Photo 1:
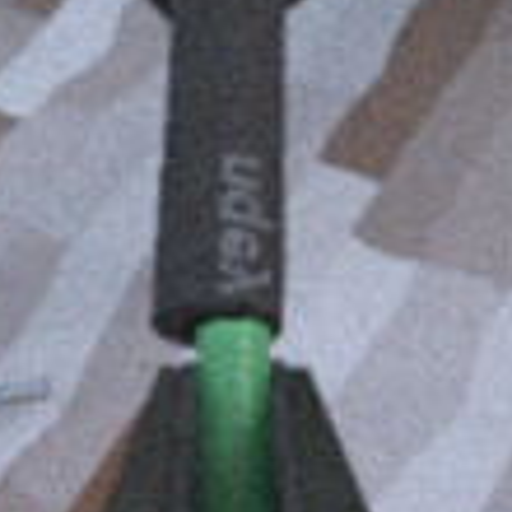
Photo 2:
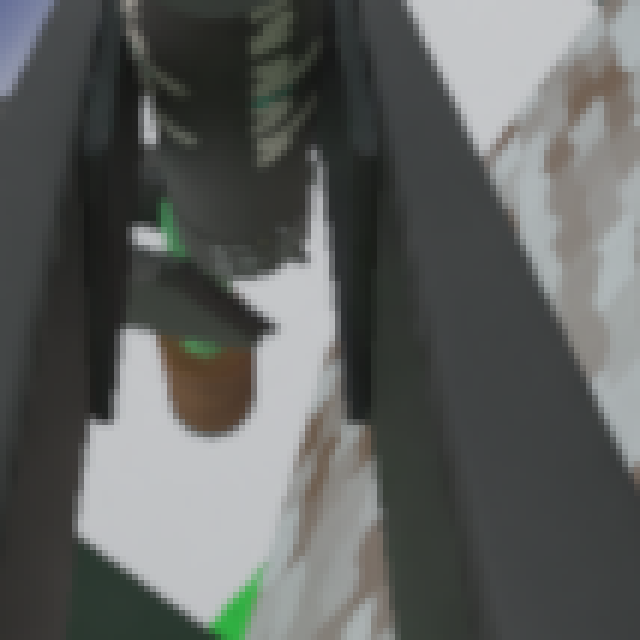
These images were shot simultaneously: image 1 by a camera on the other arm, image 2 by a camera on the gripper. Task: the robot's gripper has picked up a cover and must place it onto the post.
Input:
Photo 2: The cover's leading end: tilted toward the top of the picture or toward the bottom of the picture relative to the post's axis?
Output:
up
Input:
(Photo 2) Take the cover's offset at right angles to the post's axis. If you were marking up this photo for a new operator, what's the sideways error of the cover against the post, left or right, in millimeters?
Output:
Right, 4.3 mm
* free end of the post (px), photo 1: [233, 334]
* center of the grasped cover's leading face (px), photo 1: [216, 330]
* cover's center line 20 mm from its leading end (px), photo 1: [224, 139]
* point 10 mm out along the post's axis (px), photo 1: [232, 232]
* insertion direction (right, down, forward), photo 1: [0.01, 0.90, -0.43]
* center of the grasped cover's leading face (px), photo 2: [243, 214]
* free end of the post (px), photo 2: [195, 217]
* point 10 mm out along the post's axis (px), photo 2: [193, 188]
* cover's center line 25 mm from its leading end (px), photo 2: [237, 143]
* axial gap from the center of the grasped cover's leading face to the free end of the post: 2.0 mm
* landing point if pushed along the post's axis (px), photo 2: [243, 219]
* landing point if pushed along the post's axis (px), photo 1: [216, 350]
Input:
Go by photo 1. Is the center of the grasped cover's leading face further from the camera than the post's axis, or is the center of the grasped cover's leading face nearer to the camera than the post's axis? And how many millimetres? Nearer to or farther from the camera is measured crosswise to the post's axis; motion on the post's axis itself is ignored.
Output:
4.0 mm further
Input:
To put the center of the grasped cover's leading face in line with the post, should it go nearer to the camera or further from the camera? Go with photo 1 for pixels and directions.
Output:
nearer
